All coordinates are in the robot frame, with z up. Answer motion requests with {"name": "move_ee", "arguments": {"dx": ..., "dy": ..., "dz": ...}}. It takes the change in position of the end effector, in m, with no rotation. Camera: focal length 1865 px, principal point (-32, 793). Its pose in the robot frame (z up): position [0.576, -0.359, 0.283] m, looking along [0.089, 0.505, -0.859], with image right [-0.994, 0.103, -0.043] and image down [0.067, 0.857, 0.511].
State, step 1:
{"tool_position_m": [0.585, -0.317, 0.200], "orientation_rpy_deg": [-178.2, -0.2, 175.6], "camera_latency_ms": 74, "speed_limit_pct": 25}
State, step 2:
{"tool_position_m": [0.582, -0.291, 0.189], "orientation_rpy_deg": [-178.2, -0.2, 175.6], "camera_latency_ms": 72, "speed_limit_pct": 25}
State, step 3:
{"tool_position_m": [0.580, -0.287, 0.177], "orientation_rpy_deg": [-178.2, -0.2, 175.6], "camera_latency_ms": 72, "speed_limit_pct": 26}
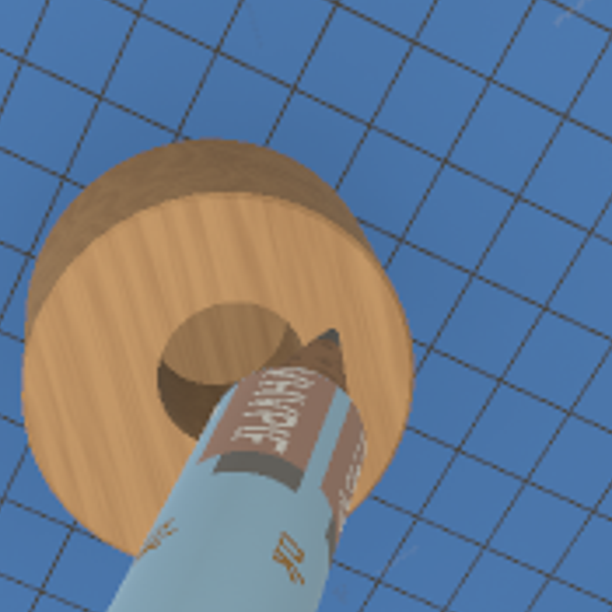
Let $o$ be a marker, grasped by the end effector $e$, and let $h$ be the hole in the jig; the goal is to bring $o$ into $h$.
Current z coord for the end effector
0.177 m

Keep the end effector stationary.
{"name": "move_ee", "arguments": {"dx": 0.000, "dy": 0.000, "dz": 0.000}}

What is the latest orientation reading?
[-178.2, -0.2, 175.6]
